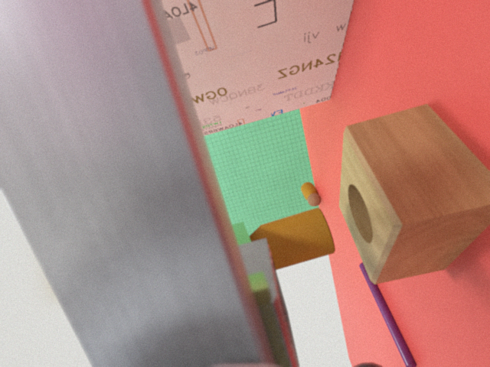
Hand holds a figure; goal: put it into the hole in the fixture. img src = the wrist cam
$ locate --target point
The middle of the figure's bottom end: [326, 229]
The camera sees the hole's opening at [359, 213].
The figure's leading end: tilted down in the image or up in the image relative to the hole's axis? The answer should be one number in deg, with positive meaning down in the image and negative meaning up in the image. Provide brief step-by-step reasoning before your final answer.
Leading end at [326, 229]
20 mm back along its center line: [273, 245]
If it were straight, that would be at [272, 242]
The difference has a component of 3.2 px down in the image
At about 2.81 px/mm, that's 3.2 / 2.81 = 1.1 mm
Its rear end leans asin(1.1 / 20) = 3° that way, so its leading end points up in the image
=> -3
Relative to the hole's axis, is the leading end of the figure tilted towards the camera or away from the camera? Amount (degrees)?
1° away
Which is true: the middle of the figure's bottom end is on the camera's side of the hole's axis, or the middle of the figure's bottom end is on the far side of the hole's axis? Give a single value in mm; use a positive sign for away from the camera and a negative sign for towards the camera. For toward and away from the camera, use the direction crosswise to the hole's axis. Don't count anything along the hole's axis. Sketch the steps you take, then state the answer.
Leading end at [326, 229], hole at [359, 213]
Gap along the axis ≈ 9.3 mm
Pushed straight in, it lands at [352, 223]
Its miss has a component of 9.4 px away from the camera
Scale that way ≈ 0.74 px/mm
Offset = 9.4 / 0.74 = 12.7 mm
=> 12.7
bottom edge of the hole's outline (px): [369, 243]
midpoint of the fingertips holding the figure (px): [244, 246]
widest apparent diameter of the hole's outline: 62 px
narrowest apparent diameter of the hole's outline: 16 px
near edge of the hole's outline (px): [367, 210]
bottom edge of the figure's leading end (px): [334, 251]
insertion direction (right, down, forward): [0.96, -0.25, -0.10]
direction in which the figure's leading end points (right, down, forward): [0.95, -0.31, -0.08]
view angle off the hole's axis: 76°
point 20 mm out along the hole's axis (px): [296, 228]
